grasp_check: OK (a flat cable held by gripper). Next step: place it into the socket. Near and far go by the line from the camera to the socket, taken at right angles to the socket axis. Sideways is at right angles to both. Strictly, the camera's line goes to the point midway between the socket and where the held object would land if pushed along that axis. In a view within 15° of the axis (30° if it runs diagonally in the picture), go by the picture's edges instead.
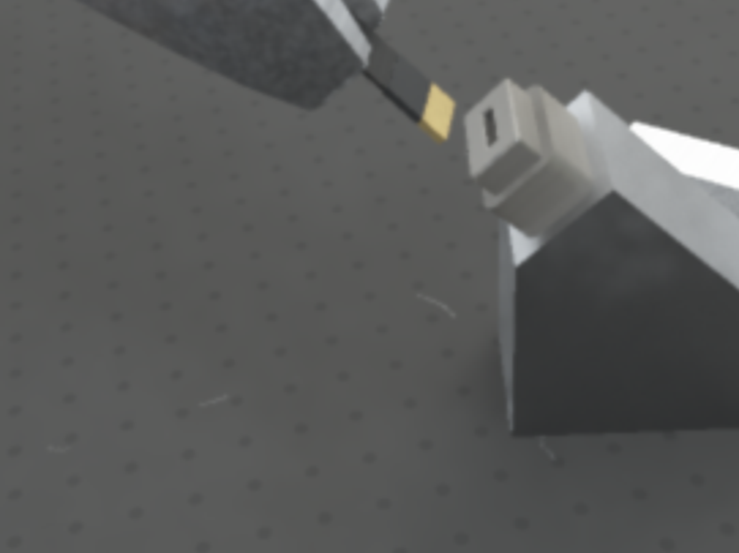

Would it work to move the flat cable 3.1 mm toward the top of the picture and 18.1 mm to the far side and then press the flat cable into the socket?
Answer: No. Swing the flat cable's tail end 4° toward the bottom of the picture and 6° to the near side, pivoting on its tip. Turn it 8° counterclockwise, as seen from its tail end. Then make that move, and slide it straight in.
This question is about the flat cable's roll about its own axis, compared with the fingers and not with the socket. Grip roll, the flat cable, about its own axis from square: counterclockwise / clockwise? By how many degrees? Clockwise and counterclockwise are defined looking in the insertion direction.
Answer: 0°
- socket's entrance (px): (488, 126)
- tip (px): (447, 123)
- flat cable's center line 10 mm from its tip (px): (390, 72)
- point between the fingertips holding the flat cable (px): (355, 58)
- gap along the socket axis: 13.7 mm
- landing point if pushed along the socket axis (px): (522, 180)
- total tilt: 7°
